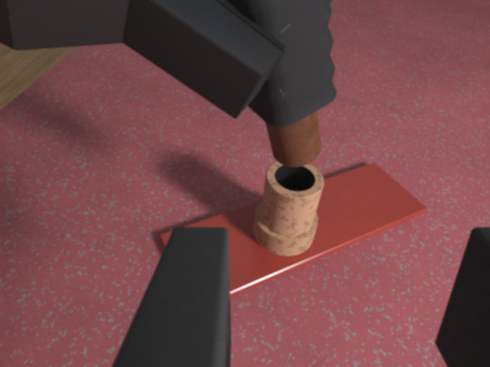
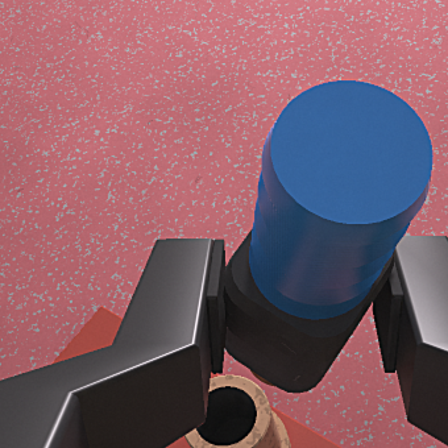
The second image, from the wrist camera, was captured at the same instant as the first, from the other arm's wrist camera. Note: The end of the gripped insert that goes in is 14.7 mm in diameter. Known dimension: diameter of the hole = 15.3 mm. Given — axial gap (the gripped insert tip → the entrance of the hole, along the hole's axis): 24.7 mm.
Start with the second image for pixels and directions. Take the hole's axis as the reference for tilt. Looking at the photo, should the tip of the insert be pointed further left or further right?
It should be pointed further right.
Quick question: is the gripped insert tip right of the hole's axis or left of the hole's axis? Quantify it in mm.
16.2 mm right
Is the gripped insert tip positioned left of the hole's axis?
No
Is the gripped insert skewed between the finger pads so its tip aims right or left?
Left
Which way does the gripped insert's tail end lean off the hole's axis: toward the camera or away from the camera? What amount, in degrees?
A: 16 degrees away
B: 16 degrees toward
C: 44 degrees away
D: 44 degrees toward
B
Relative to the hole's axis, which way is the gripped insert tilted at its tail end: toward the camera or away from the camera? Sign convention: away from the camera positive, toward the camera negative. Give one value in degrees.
-16
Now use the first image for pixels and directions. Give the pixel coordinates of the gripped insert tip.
(297,150)
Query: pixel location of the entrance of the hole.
(295,177)
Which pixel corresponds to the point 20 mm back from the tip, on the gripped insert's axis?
(287,95)
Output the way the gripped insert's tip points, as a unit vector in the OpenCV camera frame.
[0.22, 0.66, 0.72]
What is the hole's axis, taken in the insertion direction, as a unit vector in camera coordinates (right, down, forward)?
[-0.07, 0.73, 0.68]
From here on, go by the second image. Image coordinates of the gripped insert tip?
(279,353)
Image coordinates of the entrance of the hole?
(225,415)
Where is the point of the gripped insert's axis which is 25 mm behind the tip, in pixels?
(292,316)
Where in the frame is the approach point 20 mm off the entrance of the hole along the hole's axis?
(207,379)
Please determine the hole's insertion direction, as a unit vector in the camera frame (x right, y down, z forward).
[0.15, 0.52, 0.84]
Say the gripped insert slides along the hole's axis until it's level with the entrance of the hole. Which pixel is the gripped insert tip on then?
(292,400)
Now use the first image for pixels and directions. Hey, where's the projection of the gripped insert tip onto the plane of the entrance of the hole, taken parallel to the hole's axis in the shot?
(285,206)
